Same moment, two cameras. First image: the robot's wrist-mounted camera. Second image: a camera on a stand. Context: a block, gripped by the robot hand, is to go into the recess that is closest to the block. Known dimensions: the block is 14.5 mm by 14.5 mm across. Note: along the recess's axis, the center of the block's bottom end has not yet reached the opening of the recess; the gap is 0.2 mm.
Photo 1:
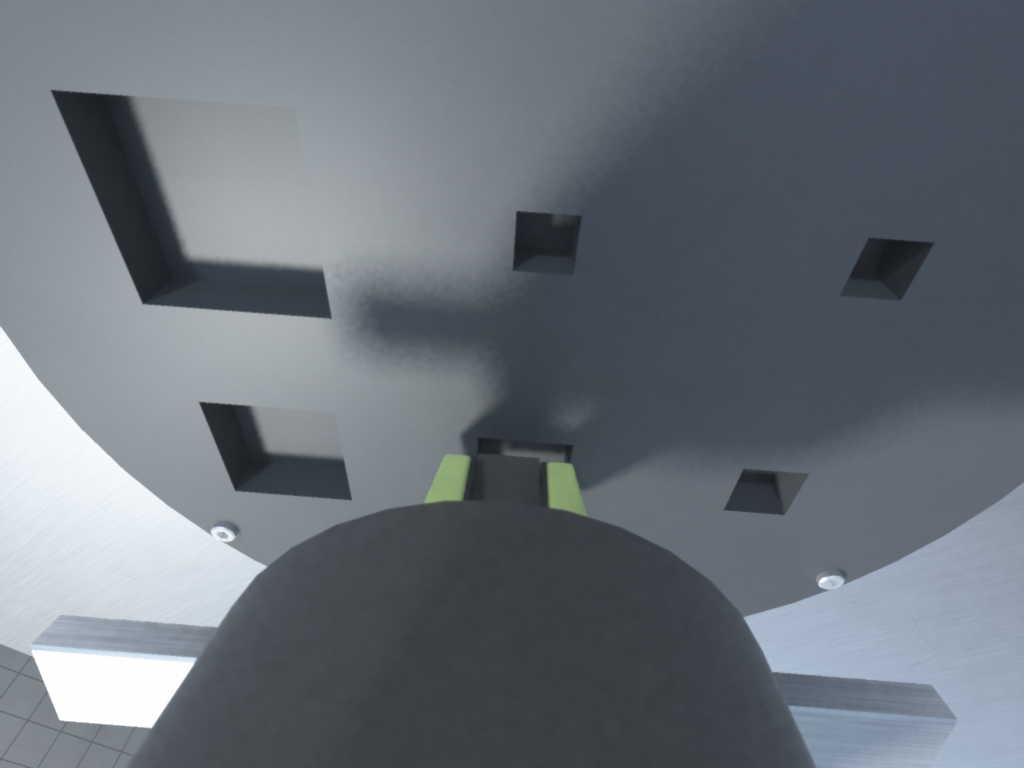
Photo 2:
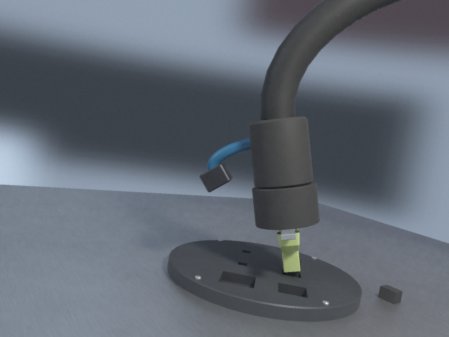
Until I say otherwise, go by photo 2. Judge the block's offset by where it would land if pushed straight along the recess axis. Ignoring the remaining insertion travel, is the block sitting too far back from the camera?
No.

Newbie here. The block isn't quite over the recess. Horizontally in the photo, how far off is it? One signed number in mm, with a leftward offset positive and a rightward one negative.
-1.0 mm

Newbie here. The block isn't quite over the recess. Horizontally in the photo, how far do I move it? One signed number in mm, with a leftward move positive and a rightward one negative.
+1.0 mm

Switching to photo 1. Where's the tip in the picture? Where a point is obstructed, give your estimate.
(507, 475)

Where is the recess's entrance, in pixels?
(522, 473)

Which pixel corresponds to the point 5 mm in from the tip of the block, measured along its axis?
(506, 490)

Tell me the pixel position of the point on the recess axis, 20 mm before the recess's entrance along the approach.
(518, 543)

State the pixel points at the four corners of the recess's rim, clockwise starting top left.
(478, 437), (573, 445), (562, 506), (476, 499)

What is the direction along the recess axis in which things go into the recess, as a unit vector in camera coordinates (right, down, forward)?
[0.05, -0.62, 0.78]

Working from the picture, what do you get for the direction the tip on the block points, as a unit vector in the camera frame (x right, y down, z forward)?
[0.05, -0.61, 0.79]

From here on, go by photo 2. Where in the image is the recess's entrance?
(291, 273)

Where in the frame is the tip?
(292, 274)

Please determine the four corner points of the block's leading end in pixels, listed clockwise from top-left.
(286, 271), (297, 273), (298, 276), (286, 274)

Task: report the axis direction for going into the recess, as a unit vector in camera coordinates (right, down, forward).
[-0.15, 0.98, 0.09]

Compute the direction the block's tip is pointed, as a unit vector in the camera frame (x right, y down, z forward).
[-0.15, 0.99, 0.08]

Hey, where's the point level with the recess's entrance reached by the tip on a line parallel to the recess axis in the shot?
(292, 274)

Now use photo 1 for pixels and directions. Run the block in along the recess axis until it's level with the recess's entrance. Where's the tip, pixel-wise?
(507, 474)
